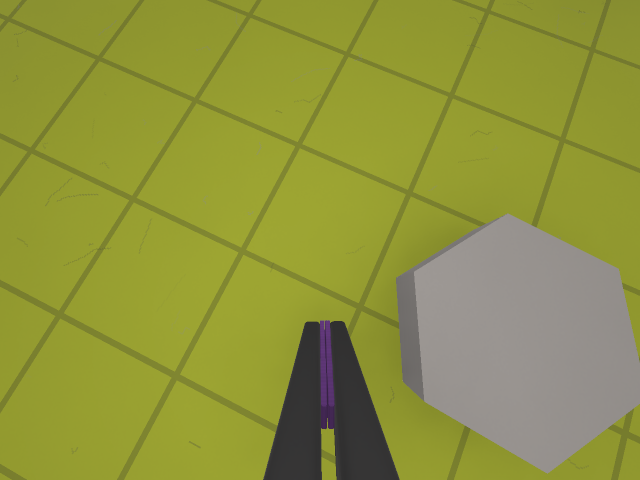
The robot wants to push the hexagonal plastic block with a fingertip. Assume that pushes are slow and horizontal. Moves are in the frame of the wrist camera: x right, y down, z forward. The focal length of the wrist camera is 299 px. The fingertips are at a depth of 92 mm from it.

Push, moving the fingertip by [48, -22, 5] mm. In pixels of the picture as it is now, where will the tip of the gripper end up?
[472, 258]

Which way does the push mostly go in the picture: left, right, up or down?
right

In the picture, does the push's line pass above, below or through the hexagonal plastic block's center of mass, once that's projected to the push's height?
Above it

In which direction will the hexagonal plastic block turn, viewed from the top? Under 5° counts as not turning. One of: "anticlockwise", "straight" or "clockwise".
clockwise

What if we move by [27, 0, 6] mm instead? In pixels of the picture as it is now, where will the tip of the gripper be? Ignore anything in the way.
[407, 325]

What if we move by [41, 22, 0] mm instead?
[458, 403]
